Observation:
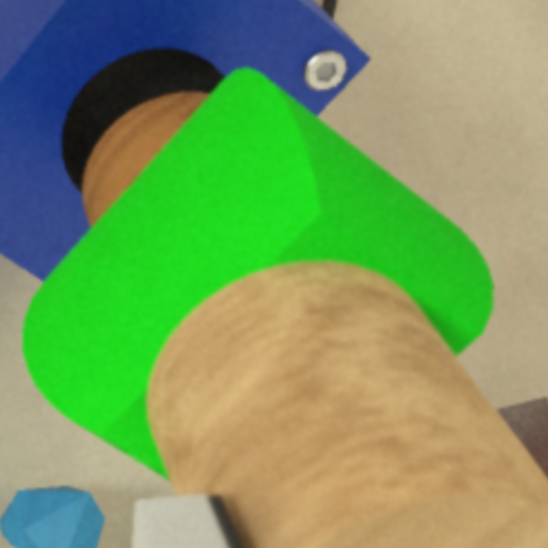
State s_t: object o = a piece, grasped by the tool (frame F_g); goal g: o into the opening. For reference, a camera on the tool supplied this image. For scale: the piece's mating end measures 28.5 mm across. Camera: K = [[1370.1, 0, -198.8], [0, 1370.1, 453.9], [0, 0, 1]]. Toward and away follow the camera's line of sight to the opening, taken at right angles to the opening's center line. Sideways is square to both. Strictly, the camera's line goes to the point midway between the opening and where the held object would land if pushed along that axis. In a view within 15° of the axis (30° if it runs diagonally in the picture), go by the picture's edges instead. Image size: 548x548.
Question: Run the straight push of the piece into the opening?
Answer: Yes. It's lined up and straight, so slide it straight in.

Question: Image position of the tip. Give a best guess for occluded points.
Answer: (172, 177)

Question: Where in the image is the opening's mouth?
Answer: (149, 134)

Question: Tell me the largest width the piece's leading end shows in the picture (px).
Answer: 184

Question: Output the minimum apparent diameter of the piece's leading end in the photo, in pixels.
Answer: 152

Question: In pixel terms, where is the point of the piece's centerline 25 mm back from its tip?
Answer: (214, 253)

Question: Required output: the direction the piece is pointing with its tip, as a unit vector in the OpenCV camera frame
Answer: [-0.01, -0.59, 0.81]

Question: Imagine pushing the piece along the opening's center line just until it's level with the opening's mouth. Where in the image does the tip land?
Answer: (149, 134)
